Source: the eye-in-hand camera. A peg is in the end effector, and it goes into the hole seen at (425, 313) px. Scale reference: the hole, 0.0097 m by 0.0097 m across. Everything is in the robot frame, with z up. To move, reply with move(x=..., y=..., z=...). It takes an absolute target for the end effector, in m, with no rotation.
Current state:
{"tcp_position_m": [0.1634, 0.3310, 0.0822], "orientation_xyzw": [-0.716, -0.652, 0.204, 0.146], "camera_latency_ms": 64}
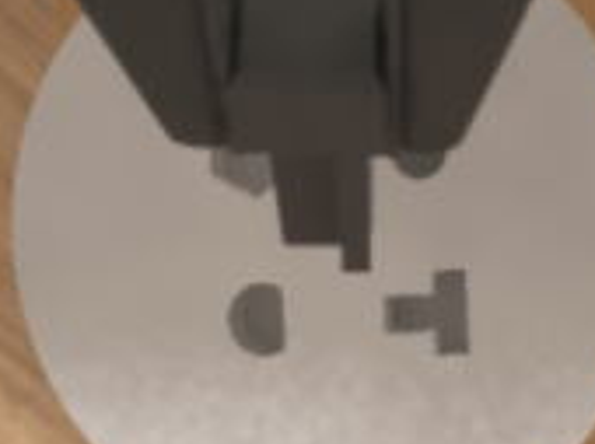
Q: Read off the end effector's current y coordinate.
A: 0.3310 m

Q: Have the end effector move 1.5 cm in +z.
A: move(x=0.1634, y=0.3310, z=0.0972)

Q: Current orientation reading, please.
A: [-0.716, -0.652, 0.204, 0.146]
